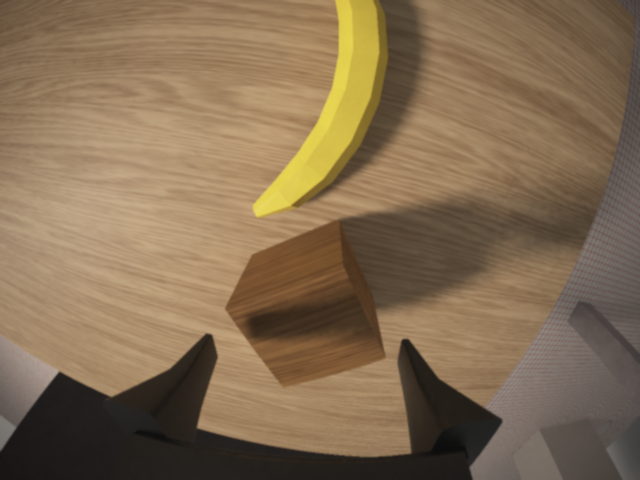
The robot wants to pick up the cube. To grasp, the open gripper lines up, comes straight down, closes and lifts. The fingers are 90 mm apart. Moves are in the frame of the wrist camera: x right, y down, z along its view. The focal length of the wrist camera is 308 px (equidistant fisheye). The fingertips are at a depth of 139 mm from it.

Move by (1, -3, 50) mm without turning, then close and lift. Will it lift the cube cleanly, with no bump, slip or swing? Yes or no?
Yes

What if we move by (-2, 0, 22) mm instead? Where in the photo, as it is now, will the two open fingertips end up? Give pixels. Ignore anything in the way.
(225, 332) and (386, 336)

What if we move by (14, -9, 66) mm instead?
(265, 303) and (395, 304)
